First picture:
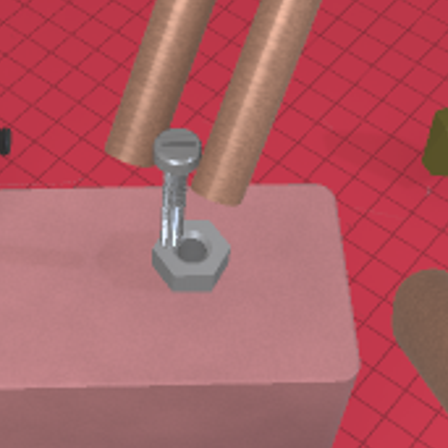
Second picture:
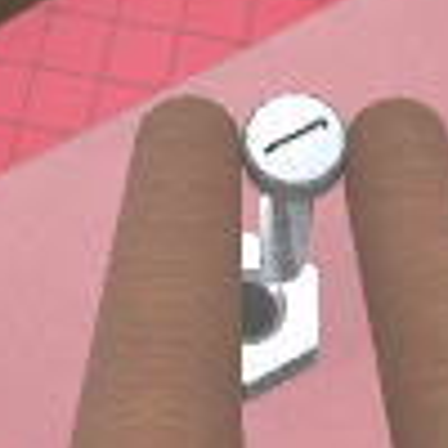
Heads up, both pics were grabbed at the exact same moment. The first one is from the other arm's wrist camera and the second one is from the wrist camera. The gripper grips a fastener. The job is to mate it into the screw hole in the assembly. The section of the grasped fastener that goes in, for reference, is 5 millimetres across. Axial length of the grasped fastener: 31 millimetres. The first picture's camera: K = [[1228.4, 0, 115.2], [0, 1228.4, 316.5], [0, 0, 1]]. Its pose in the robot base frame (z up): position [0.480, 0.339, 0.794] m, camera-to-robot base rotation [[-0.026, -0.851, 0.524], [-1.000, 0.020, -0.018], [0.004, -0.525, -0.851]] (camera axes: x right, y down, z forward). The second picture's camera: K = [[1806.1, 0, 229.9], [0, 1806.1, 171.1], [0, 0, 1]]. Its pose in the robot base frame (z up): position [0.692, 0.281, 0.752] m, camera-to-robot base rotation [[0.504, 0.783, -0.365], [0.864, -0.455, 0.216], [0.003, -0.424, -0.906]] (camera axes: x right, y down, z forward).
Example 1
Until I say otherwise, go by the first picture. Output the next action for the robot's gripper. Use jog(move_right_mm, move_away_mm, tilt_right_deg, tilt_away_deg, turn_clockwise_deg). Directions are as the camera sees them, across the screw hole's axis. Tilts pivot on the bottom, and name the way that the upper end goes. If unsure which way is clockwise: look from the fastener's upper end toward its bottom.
jog(4.6, 1.6, 0, -2, 0)
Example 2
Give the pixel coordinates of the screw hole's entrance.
(191, 247)
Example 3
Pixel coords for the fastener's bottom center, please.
(171, 240)
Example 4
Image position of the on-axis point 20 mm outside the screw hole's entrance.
(197, 191)
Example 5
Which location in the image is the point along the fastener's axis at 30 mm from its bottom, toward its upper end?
(177, 148)
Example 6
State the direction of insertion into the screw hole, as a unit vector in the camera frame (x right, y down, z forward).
[0.00, 0.52, 0.85]
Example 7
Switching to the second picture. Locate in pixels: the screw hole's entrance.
(246, 306)
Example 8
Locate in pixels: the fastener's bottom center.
(281, 263)
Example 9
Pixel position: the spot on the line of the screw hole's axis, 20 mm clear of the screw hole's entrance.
(248, 232)
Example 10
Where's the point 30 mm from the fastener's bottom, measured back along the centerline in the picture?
(294, 144)
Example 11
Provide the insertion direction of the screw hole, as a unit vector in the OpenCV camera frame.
[0.00, 0.42, 0.91]
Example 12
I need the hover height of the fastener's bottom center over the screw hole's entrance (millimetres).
4 mm
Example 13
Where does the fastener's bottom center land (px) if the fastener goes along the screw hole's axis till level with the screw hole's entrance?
(280, 277)
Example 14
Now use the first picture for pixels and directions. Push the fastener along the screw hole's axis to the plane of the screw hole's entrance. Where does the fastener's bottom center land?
(170, 251)
